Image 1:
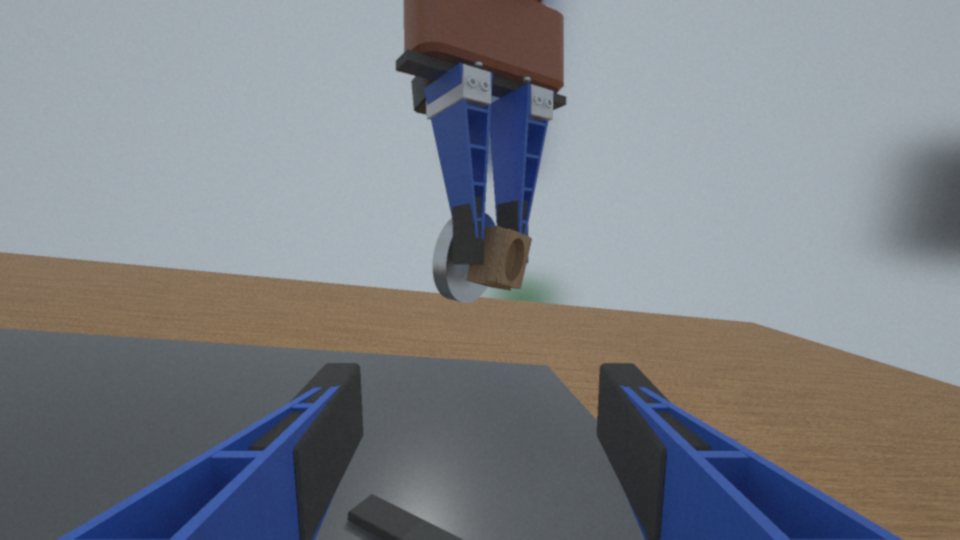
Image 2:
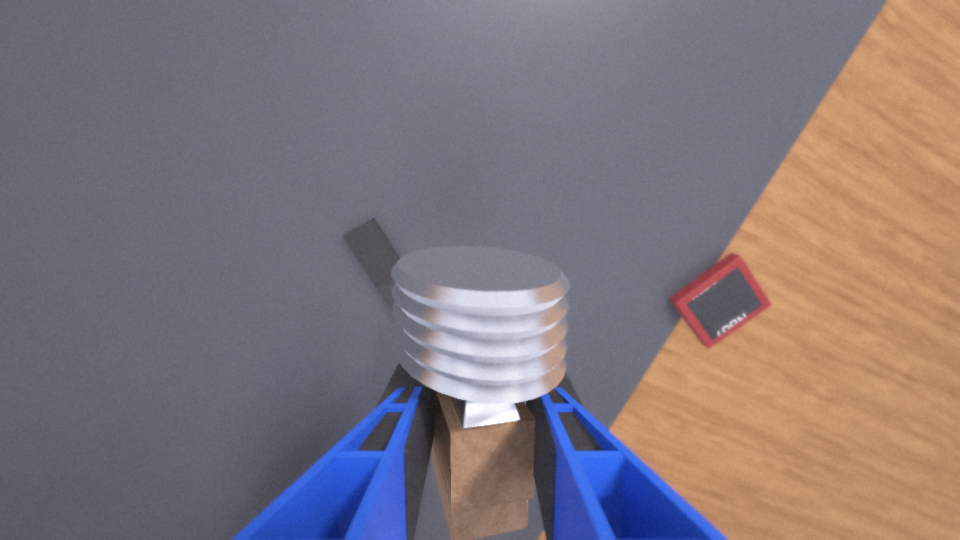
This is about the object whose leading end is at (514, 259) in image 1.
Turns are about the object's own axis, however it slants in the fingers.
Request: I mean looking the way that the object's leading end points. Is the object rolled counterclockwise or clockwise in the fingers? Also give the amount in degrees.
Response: 15 degrees counterclockwise

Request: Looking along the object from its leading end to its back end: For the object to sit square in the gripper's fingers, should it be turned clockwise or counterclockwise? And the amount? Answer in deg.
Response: 15 degrees counterclockwise
